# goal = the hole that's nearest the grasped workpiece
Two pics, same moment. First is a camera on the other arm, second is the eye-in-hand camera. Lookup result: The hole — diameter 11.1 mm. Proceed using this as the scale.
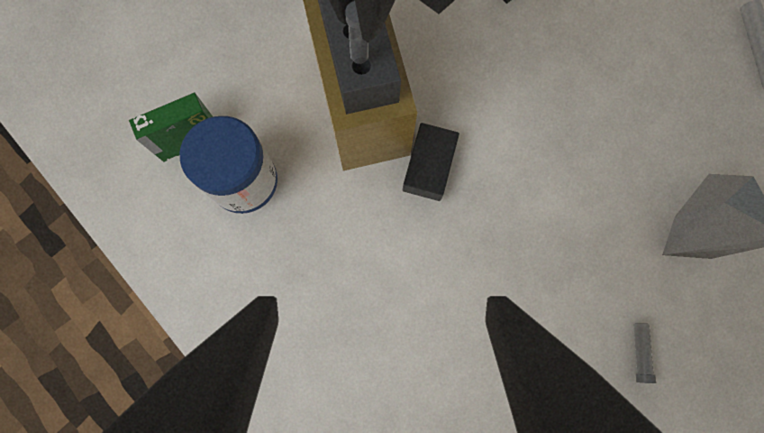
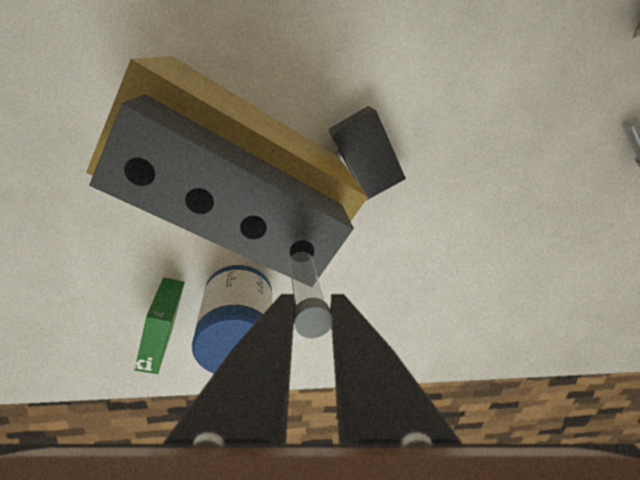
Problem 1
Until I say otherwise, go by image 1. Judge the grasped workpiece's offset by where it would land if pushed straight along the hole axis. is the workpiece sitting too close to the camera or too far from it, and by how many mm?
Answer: too far from the camera, 1.0 mm
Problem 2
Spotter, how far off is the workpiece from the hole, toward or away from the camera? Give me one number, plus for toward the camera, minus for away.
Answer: -1.0 mm
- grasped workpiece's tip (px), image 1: [359, 56]
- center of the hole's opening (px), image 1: [361, 66]
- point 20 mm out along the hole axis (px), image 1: [360, 46]
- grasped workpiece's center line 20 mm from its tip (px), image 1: [358, 35]
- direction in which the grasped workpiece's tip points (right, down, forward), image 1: [-0.03, 0.24, 0.97]
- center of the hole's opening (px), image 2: [302, 251]
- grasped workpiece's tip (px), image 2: [301, 261]
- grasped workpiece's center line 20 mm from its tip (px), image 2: [306, 288]
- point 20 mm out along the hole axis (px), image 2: [306, 276]
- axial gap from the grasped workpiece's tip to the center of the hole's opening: 8.8 mm
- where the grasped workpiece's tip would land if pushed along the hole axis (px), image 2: [299, 251]
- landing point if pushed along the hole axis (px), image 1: [360, 64]
